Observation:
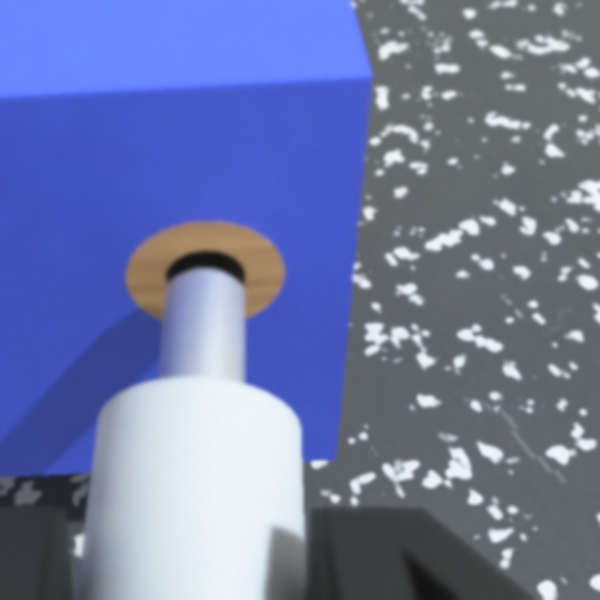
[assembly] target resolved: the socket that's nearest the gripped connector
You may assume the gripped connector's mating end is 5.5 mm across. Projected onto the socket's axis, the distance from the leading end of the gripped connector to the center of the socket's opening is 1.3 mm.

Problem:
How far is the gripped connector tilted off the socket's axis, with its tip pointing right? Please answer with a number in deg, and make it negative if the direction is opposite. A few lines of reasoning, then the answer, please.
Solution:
Tip at [205, 285]
10 mm back along its center line: [199, 416]
If it were straight, that would be at [212, 409]
The difference has a component of 13.0 px left
At about 16.14 px/mm, that's 13.0 / 16.14 = 0.8 mm
Its back end leans asin(0.8 / 10) = 5° that way, so its tip points right
Answer: 5
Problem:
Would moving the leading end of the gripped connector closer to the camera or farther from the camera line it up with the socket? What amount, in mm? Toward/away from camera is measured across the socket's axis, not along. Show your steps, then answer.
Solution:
Tip at [205, 285], socket at [205, 277]
Gap along the axis ≈ 1.3 mm
Pushed straight in, it lands at [204, 270]
Its miss has a component of 6.7 px closer to the camera
Scale that way ≈ 9.4 px/mm
Offset = 6.7 / 9.4 = 0.7 mm
Answer: 0.7 mm farther
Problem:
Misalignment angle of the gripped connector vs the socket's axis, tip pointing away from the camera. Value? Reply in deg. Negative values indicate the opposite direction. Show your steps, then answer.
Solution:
If it were straight, the gripped connector would be seen about 49° from end-on
It's seen about 54° from end-on
Its back end leans 54 - 49 = 5° farther from the camera, so its tip points closer to the camera
Answer: -5
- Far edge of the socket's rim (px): [206, 303]
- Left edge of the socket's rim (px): [164, 279]
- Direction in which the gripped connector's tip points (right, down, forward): [0.05, -0.71, 0.70]
